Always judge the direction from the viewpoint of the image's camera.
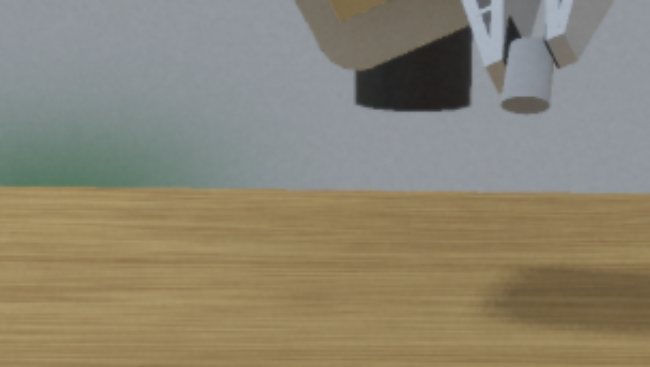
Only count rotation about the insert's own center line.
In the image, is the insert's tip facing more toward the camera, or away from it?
toward
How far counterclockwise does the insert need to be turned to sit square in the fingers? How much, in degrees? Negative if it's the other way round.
26
